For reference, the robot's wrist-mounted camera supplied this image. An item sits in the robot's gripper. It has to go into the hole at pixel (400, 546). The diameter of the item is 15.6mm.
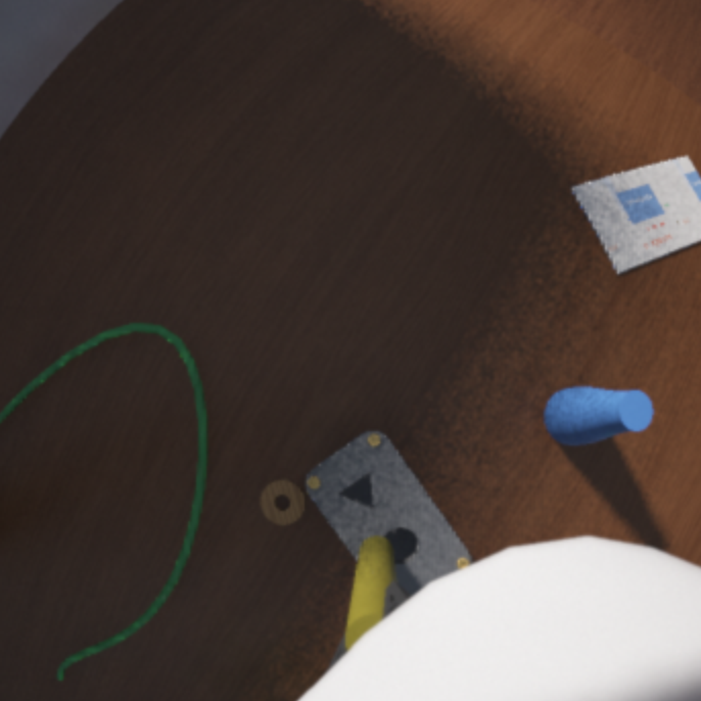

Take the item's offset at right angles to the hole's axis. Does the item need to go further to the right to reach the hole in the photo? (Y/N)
Y

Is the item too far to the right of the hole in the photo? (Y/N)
N

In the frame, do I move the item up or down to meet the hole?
up
